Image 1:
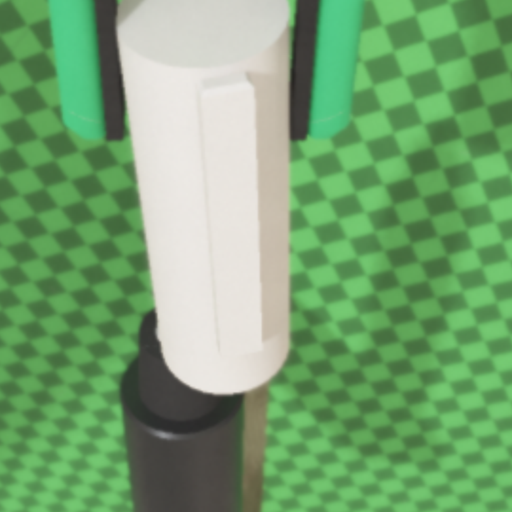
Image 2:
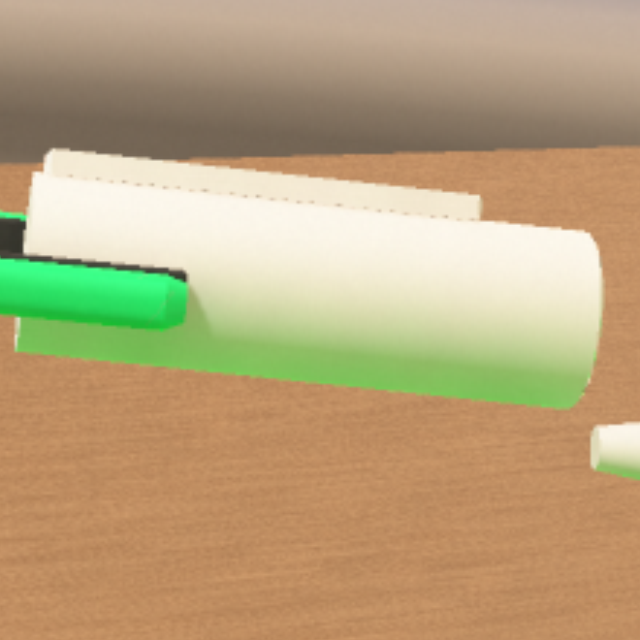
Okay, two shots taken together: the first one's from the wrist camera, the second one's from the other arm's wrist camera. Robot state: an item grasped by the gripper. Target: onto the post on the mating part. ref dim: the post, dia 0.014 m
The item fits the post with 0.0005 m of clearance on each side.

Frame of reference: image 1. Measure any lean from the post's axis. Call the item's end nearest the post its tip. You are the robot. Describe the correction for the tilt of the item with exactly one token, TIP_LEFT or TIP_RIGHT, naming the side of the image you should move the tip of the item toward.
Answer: TIP_LEFT
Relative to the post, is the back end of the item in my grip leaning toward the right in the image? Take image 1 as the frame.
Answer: No
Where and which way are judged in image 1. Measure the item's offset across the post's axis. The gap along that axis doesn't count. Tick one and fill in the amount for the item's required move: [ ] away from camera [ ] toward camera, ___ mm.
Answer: Away from camera, 11.3 mm
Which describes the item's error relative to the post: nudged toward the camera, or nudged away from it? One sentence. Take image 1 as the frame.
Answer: It's nudged toward the camera.
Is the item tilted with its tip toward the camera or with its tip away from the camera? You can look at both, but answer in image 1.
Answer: It's tilted 3° with its tip away from the camera.
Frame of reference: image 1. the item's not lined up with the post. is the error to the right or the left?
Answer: to the right
